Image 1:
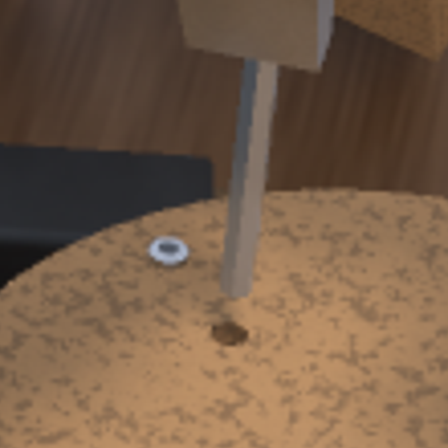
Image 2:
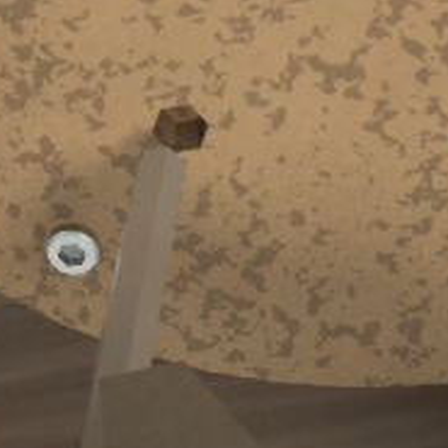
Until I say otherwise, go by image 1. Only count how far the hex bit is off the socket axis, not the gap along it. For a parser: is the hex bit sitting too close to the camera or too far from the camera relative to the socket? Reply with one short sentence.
It is too far from the camera.
